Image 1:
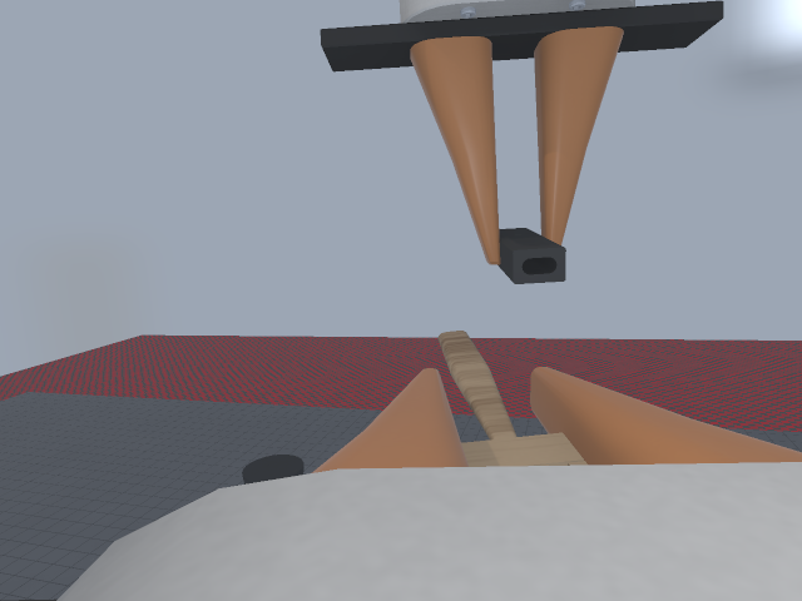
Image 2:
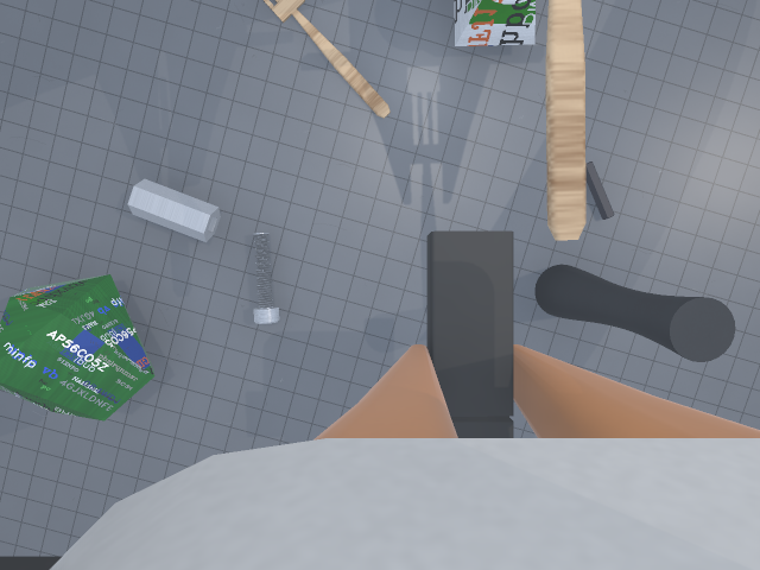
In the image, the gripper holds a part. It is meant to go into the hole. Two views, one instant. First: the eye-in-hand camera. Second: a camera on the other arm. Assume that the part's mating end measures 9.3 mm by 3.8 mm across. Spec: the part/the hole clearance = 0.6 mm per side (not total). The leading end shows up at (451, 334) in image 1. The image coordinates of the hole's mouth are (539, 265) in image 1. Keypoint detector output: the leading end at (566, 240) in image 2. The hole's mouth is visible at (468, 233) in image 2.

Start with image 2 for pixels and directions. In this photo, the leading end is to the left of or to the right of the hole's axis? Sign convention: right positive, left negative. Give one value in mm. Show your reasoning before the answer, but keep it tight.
Leading end at (566, 240), hole at (468, 233)
Gap along the axis ≈ 0.5 mm
Pushed straight in, it lands at (566, 242)
Its miss has a component of 97.8 px right
Scale that way ≈ 4.62 px/mm
Offset = 97.8 / 4.62 = 21.2 mm
Final answer: +21.2
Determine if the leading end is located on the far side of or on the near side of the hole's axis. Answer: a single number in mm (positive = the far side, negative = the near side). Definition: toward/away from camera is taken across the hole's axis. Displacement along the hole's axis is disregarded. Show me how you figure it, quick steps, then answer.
Image 2: leading end at (566, 240), hole at (468, 233)
Image 1: leading end at (451, 334), hole at (539, 265)
Let g be the gap along the axis, d the offset away from image 2's camera, and s the offset to the right in image 2
s ≈ 21.2 mm
In image 2 it looks -1.9 mm out along the axis: 1.0 g - 0.1 d + 0.01 s = -1.9
In image 1 it looks 33.4 mm across the axis (down is positive): 0.91 d + 0.41 s = 33.4
Solving: g = 0.6 mm, d = 27.2 mm
Final answer: +27.2
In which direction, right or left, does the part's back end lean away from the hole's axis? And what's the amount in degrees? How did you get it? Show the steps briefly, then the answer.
Leading end at (566, 240)
50 mm back along its center line: (564, 27)
If it were straight, that would be at (566, 35)
The difference has a component of 3.2 px left
At about 4.45 px/mm, that's 3.2 / 4.45 = 0.7 mm
Its back end leans asin(0.7 / 50) = 1° that way, so its leading end points right
Final answer: 1° left
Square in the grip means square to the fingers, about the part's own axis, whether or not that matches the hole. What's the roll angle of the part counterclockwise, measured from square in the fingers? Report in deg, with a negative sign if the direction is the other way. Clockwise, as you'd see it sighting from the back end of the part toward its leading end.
+5
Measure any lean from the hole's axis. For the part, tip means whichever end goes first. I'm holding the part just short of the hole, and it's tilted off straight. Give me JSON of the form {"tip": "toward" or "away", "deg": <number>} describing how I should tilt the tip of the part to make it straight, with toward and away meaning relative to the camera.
{"tip": "toward", "deg": 5}
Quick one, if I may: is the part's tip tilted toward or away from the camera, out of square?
Away
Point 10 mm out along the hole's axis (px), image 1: (547, 272)
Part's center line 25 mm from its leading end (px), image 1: (461, 354)
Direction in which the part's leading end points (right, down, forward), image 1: [-0.01, -0.15, 0.99]
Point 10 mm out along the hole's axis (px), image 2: (468, 185)
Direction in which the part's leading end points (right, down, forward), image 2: [0.04, 1.00, 0.09]
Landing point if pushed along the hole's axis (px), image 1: (451, 334)
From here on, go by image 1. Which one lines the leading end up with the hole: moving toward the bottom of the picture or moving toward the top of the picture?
Up
